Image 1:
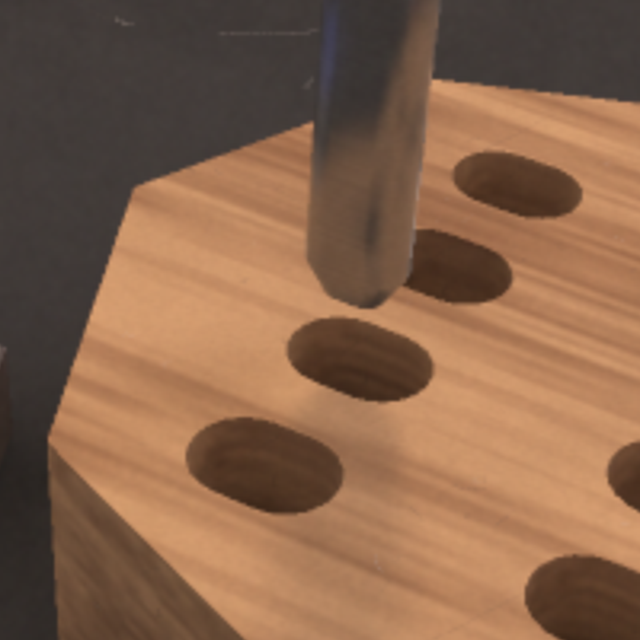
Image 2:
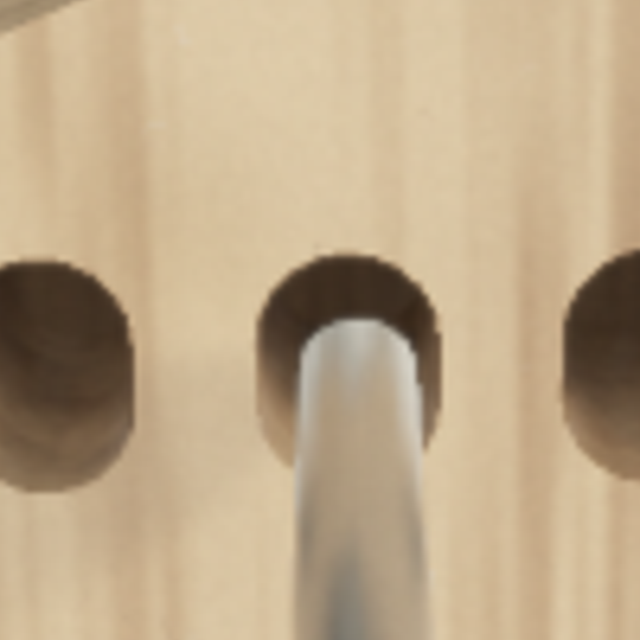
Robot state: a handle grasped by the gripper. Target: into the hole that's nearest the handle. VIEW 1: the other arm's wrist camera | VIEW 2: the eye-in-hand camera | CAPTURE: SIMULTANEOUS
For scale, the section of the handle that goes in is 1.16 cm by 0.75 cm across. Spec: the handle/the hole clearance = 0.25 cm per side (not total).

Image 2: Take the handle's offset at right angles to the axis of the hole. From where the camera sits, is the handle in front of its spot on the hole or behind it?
in front

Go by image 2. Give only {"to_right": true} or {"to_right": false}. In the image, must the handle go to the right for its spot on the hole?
{"to_right": false}

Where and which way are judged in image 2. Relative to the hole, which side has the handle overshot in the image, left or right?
Right
